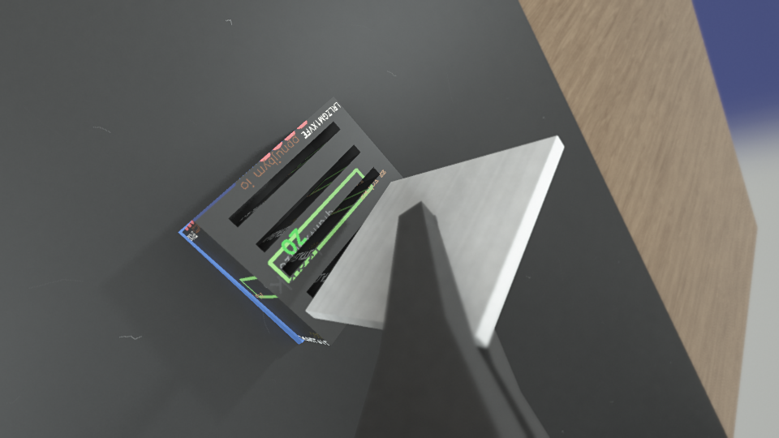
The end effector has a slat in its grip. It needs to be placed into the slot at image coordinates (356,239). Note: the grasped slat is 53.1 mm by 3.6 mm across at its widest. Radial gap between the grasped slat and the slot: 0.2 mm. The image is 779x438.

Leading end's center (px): [355, 243]
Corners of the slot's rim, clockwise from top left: [392, 188], [398, 195], [314, 299], [306, 292]
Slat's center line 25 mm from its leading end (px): [407, 238]
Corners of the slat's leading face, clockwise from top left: [390, 182], [396, 189], [313, 317], [304, 310]
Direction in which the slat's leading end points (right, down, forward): [-0.63, 0.11, 0.77]
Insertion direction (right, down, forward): [-0.54, 0.17, 0.82]
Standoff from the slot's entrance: 15.4 mm
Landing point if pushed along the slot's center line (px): [335, 248]

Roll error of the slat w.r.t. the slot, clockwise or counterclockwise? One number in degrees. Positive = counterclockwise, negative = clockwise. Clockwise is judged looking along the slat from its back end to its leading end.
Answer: 5.2

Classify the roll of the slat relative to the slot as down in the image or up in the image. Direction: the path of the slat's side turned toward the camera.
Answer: Down

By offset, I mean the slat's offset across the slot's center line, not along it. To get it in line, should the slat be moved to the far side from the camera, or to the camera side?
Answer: To the far side from the camera, 9.4 mm.

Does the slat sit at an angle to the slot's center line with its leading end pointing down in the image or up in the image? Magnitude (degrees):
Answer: Up, 4.5°

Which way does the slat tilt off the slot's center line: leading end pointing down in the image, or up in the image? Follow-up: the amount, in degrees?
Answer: Up, 4.5°

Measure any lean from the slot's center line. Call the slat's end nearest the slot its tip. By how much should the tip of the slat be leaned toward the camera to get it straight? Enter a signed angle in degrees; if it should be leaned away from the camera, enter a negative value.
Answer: -5.3°

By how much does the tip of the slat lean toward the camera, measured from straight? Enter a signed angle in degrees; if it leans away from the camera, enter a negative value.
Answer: 5.3°
